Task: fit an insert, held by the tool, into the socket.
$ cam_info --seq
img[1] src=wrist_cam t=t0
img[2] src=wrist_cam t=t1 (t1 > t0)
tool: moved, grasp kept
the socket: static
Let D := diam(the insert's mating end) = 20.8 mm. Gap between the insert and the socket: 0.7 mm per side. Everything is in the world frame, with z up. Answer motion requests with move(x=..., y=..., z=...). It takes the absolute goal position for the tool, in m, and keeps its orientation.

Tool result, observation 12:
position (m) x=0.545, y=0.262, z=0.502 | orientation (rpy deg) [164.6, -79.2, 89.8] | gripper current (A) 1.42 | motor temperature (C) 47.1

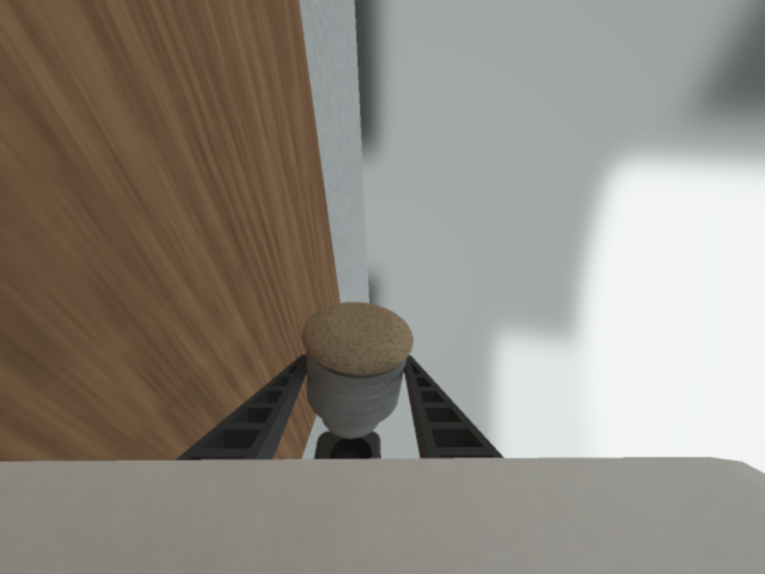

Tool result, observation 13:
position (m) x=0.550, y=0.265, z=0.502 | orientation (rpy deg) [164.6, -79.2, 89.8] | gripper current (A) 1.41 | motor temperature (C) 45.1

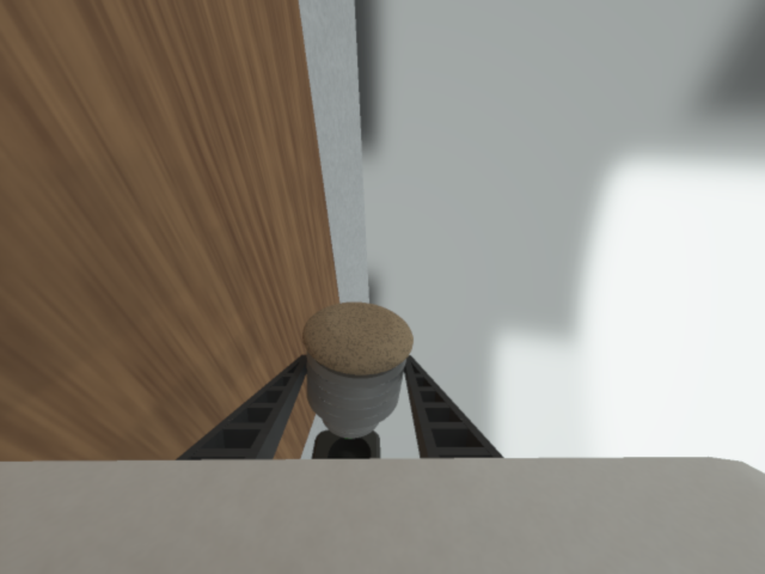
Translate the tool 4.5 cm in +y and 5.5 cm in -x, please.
move(x=0.495, y=0.310, z=0.502)
